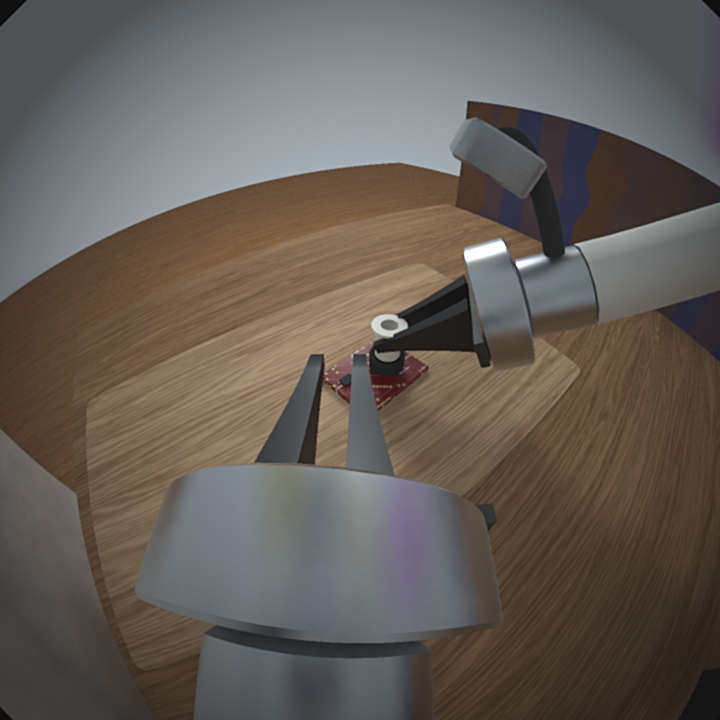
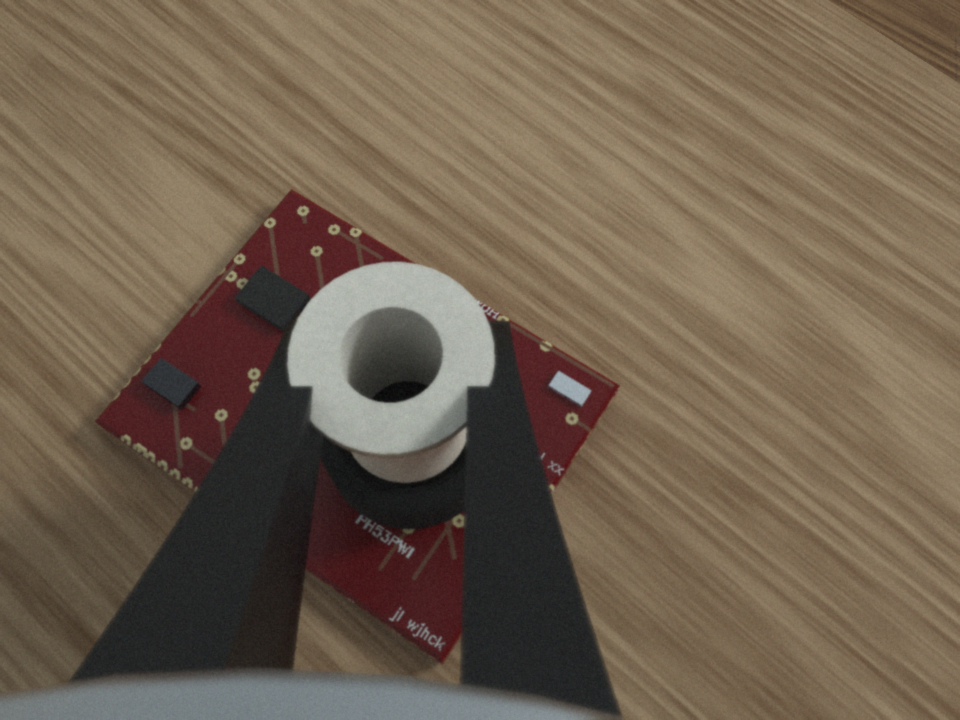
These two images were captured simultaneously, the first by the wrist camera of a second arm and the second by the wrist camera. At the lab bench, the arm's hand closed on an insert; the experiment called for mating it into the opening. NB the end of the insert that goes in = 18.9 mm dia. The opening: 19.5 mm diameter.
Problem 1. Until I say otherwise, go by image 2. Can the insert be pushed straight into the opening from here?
Yes. It's lined up and straight, so slide it straight in.
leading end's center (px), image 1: [387, 352]
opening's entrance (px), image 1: [387, 353]
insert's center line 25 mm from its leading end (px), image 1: [389, 326]
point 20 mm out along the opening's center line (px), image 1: [388, 333]
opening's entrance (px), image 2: [407, 422]
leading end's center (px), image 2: [406, 420]
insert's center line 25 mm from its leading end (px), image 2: [392, 359]
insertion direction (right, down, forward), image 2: [0.00, 0.37, 0.93]
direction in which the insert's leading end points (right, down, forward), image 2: [0.00, 0.37, 0.93]
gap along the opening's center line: 0.8 mm
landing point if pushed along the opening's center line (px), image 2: [407, 422]
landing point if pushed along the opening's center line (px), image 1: [387, 353]
